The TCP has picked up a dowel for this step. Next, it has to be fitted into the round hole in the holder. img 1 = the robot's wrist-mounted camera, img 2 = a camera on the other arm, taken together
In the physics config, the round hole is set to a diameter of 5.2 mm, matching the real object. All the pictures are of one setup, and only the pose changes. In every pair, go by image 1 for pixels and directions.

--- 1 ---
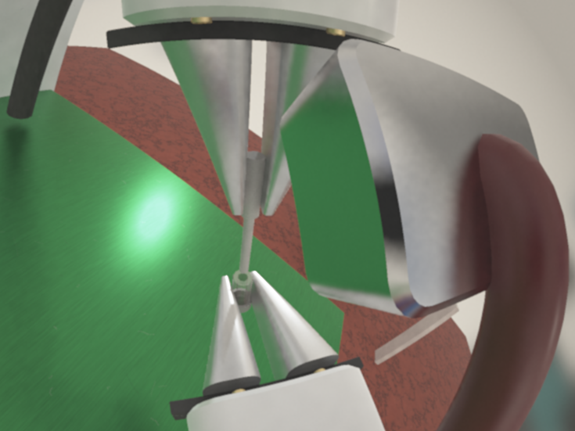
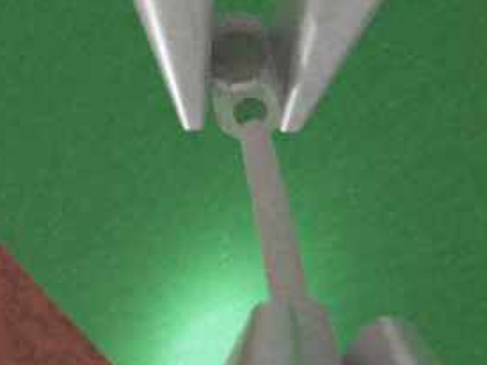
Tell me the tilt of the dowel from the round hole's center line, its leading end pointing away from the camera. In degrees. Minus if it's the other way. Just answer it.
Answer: 0
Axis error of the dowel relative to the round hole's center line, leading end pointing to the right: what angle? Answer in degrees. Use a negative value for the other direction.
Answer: 0
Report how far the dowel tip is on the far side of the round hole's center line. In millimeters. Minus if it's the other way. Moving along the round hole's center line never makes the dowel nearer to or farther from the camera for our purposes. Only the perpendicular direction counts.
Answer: 0.0
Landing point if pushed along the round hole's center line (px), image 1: (242, 277)

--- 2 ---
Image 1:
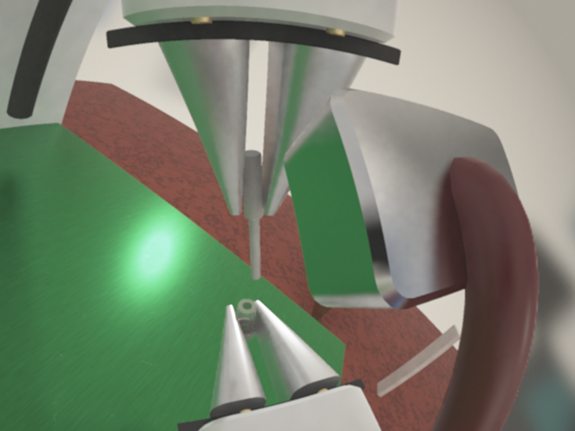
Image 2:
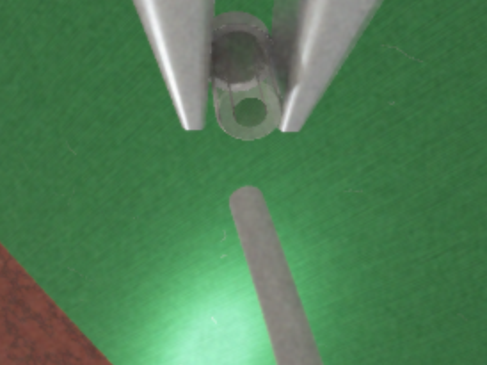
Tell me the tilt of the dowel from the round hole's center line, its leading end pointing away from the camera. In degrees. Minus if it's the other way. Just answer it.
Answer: 2
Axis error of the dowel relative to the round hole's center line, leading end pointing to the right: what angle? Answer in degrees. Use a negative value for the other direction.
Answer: 6
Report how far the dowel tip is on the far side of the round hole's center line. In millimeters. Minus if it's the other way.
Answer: 1.5
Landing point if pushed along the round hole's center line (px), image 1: (252, 304)
